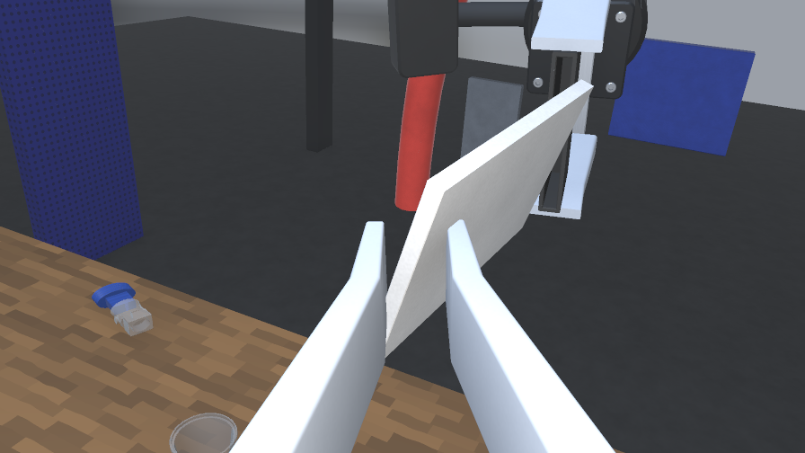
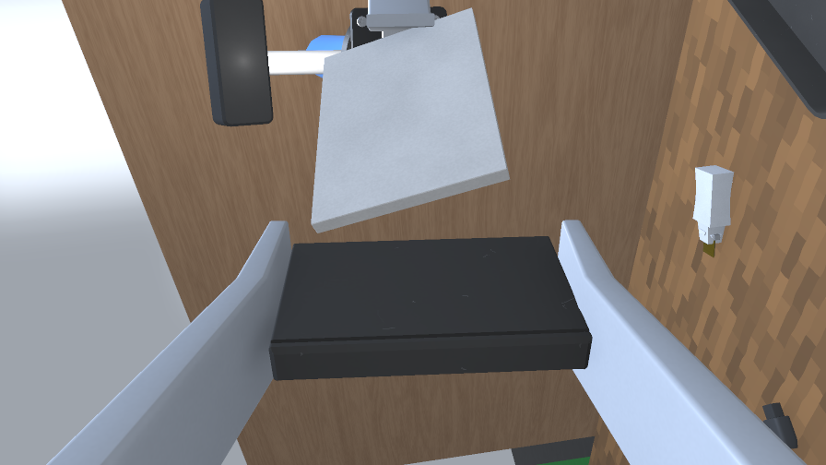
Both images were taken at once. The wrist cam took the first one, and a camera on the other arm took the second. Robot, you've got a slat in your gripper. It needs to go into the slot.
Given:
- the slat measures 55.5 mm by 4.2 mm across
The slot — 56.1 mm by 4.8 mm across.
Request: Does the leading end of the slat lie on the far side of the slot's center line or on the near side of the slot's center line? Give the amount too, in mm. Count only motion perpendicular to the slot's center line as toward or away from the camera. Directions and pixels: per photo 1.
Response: 2.5 mm to the near side
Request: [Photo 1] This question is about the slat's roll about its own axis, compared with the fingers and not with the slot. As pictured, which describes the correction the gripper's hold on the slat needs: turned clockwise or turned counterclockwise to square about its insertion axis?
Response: It needs to be turned counterclockwise.
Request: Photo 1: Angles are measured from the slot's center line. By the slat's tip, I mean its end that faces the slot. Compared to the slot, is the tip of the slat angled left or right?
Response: Right.
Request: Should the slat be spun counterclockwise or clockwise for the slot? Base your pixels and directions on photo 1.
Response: Counterclockwise
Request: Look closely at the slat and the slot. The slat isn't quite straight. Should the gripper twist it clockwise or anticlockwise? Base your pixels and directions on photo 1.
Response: anticlockwise
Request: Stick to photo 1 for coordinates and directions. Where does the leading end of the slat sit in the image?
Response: (549, 159)
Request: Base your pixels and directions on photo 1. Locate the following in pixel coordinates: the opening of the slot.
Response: (556, 137)
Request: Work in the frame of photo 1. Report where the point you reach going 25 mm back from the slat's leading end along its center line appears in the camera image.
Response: (514, 188)
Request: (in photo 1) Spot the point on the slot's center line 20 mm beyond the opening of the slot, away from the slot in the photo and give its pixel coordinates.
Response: (550, 159)
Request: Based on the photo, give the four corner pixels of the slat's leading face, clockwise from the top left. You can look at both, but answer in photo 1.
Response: (581, 79), (594, 85), (522, 228), (511, 221)
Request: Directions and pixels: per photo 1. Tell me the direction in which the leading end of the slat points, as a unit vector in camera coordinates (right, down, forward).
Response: [0.56, -0.41, 0.72]
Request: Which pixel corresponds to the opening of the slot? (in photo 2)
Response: (422, 254)
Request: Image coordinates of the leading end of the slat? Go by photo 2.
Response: (408, 202)
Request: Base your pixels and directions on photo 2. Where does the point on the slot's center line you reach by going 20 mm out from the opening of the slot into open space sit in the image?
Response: (418, 213)
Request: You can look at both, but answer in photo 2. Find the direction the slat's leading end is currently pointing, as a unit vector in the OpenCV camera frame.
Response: [0.06, 0.74, -0.67]
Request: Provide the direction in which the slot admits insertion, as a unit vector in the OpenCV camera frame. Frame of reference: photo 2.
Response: [0.05, 0.50, -0.86]
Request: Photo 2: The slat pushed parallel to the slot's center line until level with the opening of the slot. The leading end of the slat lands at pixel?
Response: (411, 254)
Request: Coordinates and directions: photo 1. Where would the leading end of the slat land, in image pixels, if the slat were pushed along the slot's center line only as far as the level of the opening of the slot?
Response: (557, 130)
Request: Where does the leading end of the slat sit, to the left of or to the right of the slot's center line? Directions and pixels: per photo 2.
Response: Left
